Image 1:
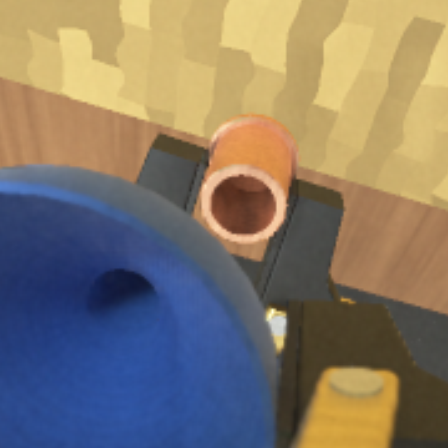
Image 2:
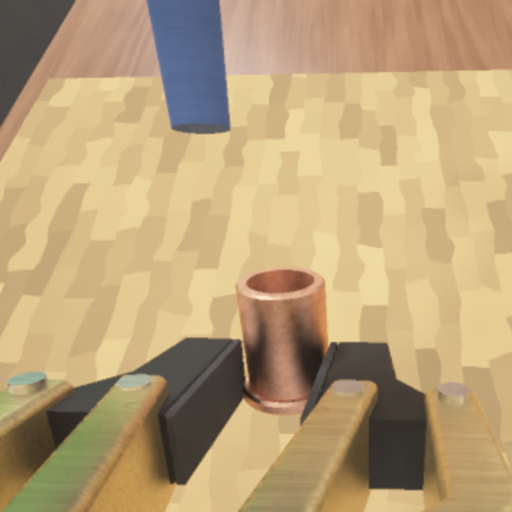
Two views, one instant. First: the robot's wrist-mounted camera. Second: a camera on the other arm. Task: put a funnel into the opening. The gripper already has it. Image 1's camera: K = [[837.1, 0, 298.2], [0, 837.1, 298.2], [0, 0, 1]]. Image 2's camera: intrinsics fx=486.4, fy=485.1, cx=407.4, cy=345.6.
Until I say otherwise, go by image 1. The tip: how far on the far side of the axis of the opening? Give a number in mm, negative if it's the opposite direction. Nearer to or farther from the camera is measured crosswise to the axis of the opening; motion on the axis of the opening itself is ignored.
-0.6
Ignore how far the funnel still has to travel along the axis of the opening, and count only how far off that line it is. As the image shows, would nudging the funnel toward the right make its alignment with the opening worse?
No
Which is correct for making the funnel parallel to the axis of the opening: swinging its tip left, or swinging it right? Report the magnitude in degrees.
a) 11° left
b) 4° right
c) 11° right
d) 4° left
d
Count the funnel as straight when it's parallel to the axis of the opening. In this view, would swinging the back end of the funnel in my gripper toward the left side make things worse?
Yes
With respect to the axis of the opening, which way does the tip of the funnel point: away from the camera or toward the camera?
Away
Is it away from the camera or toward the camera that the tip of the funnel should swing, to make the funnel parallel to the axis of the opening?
Toward
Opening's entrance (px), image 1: (243, 205)
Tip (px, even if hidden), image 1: (165, 251)
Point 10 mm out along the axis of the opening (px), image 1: (237, 230)
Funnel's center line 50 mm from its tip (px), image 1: (72, 370)
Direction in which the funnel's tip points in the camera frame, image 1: [0.03, -0.29, 0.96]
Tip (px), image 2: (201, 129)
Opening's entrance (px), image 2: (280, 280)
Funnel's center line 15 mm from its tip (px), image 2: (186, 23)
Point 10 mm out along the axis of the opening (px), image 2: (275, 226)
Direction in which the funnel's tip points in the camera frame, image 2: [0.04, 0.97, 0.25]
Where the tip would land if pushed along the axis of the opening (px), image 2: (224, 278)
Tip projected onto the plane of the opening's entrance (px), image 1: (189, 186)
